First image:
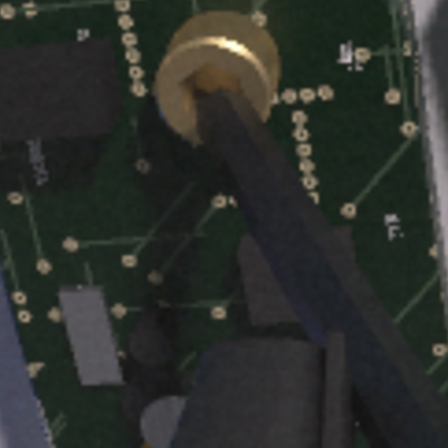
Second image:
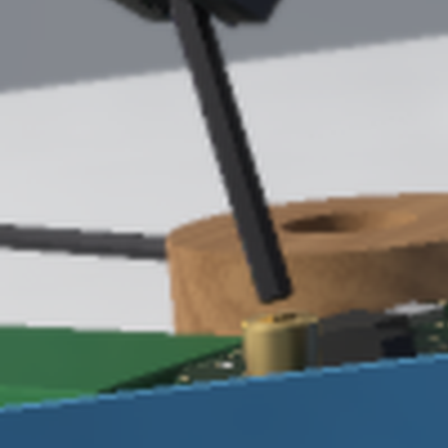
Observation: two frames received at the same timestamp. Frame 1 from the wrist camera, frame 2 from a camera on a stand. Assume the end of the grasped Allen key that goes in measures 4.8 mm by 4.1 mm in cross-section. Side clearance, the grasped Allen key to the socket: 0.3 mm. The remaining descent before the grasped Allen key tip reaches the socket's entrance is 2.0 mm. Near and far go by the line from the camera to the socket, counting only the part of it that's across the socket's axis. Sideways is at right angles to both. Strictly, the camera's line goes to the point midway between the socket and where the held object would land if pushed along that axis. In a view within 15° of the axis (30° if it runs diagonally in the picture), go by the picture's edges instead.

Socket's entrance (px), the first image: [212, 95]
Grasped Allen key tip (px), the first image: [221, 113]
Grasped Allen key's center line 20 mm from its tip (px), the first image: [293, 236]
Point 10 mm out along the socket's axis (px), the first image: [193, 149]
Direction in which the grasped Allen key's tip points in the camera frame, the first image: [-0.36, -0.30, 0.89]
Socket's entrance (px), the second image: [280, 318]
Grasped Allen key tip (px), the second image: [277, 300]
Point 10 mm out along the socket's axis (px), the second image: [273, 236]
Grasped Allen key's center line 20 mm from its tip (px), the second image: [230, 144]
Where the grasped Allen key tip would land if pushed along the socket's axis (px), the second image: [278, 316]
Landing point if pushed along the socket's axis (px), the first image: [224, 103]
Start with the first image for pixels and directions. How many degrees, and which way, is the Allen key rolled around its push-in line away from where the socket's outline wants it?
6.7° clockwise.
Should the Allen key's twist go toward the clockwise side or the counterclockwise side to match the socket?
counterclockwise
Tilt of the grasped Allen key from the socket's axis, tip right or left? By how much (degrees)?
20.1° left
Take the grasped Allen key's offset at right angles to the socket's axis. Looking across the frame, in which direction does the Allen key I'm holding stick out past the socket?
To the right.
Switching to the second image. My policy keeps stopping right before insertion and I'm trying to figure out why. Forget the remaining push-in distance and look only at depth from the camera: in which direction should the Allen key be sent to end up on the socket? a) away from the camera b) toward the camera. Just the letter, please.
b
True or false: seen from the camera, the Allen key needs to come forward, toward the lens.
True
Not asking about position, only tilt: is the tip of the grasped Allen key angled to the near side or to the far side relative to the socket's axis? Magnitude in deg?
17.1° to the near side
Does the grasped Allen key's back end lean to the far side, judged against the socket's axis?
Yes
